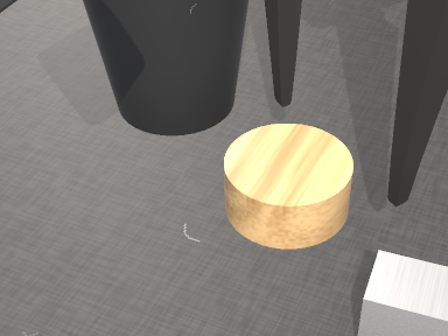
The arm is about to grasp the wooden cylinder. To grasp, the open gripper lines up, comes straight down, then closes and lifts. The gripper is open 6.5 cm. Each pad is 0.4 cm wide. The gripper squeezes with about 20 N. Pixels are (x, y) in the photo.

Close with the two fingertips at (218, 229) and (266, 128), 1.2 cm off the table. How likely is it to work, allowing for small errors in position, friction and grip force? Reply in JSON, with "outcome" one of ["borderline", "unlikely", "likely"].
{"outcome": "borderline"}
